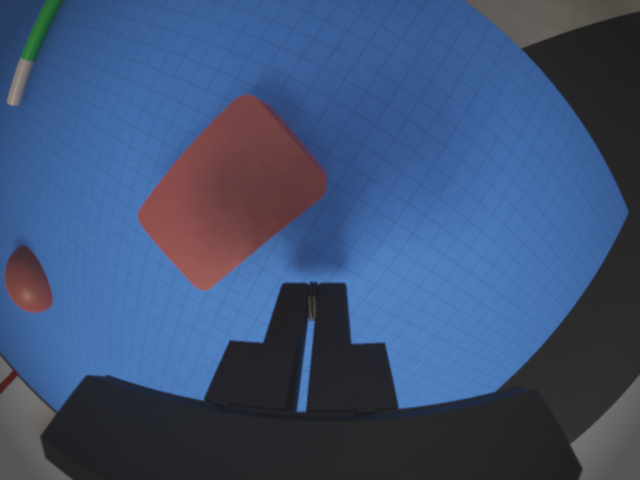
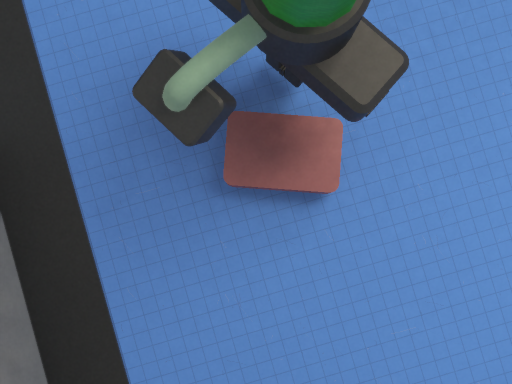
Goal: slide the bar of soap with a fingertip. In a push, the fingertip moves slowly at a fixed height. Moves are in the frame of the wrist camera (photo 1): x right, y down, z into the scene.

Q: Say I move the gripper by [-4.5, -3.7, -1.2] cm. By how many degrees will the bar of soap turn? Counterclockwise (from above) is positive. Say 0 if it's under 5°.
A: -34

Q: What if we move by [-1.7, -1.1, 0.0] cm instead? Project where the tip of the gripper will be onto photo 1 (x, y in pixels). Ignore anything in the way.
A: [280, 271]

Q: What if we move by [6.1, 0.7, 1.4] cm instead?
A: [420, 297]

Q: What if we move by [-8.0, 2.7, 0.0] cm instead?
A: [173, 333]
